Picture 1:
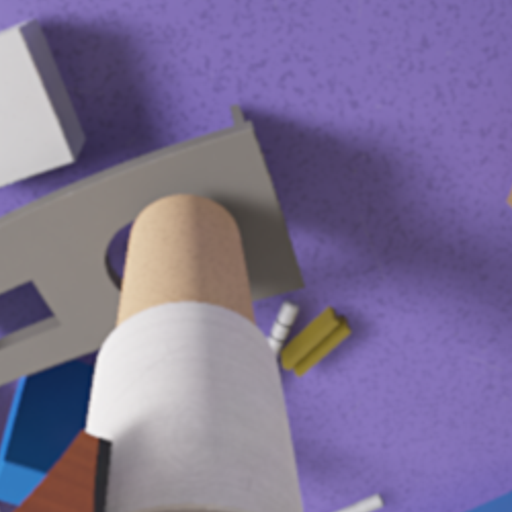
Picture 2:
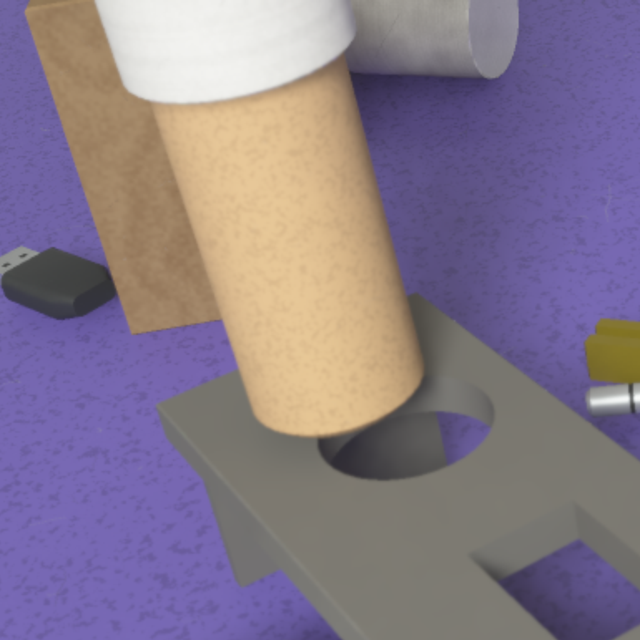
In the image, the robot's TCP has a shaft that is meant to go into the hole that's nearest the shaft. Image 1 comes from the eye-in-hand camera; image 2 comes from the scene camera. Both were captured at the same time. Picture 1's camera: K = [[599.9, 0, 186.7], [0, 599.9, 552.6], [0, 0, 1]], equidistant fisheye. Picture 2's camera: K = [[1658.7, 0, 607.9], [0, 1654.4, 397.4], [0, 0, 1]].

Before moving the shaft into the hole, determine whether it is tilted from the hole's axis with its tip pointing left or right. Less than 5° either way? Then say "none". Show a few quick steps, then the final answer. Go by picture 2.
Tip at [340, 392]
50 mm back along its center line: [262, 127]
If it were straight, that would be at [273, 126]
The difference has a component of 10.4 px left
At about 6.57 px/mm, that's 10.4 / 6.57 = 1.6 mm
Its back end leans asin(1.6 / 50) = 2° that way, so its tip points right
So: none
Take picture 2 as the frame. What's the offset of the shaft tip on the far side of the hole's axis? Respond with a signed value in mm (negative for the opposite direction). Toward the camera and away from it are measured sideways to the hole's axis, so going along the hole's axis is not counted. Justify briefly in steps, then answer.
Picture 2: tip at [340, 392], hole at [406, 425]
Picture 1: tip at [185, 240], hole at [156, 262]
Let g be the gap along the axis, d the offset away from picture 2's camera, and s the offset to the right in picture 2
s ≈ -9.4 mm
In picture 2 it looks 8.0 mm out along the axis: 0.83 g + 0.56 d + 0.01 s = 8.0
In picture 1 it looks 7.4 mm across the axis (right is positive): 0.99 d + 0.11 s = 7.4
Solving: g = 4.0 mm, d = 8.5 mm
So: +8.5
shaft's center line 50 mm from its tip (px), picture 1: [186, 341]
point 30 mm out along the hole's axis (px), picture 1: [152, 319]
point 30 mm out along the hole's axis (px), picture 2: [370, 273]
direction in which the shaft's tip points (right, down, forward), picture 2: [0.15, 0.82, 0.56]
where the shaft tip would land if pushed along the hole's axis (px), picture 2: [345, 412]
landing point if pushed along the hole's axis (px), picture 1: [185, 233]
